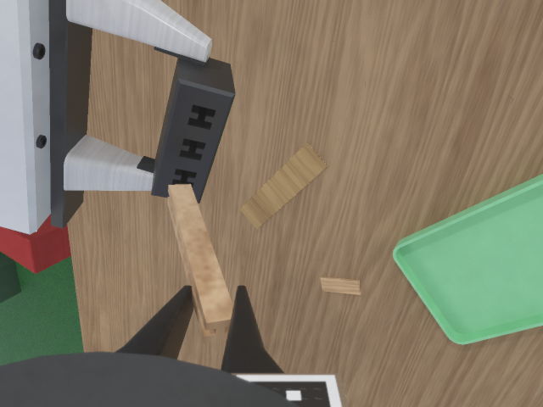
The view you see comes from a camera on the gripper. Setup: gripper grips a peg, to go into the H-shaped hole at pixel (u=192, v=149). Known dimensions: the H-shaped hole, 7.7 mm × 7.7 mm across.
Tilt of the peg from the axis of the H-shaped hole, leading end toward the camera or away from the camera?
Away
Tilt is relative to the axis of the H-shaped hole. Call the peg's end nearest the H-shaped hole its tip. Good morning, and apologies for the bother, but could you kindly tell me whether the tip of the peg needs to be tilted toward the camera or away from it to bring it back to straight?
Toward
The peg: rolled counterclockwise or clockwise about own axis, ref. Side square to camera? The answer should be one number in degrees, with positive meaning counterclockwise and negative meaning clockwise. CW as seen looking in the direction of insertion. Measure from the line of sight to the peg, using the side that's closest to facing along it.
-17
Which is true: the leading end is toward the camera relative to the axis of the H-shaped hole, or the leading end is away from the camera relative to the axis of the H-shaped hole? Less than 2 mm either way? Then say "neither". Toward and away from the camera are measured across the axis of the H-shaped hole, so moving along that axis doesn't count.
Away
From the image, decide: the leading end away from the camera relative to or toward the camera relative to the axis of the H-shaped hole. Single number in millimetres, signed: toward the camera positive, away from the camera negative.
-9.9
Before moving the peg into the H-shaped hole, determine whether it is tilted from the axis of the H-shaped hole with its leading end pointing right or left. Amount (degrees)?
Left, 11°
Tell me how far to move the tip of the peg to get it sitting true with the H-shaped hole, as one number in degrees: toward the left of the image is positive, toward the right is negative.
-11°
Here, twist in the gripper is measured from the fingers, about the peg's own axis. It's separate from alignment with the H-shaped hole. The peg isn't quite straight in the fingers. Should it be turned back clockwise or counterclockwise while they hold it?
It should be turned back counterclockwise, 11 degrees.
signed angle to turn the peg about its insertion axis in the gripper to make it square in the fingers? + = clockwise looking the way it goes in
-11°
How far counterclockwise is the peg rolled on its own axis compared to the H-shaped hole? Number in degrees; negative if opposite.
8
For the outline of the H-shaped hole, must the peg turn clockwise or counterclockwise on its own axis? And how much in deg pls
Clockwise, 8°
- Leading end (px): (179, 193)
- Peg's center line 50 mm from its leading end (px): (212, 304)
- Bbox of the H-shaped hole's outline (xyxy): [179, 138, 205, 160]
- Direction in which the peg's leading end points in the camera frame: [-0.34, -0.58, 0.74]
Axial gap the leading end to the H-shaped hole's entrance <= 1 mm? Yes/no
No
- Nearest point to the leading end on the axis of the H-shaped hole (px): (192, 170)
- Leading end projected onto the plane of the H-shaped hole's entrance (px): (179, 172)
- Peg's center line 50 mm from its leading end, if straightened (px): (174, 318)
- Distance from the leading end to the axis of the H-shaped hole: 10.8 mm
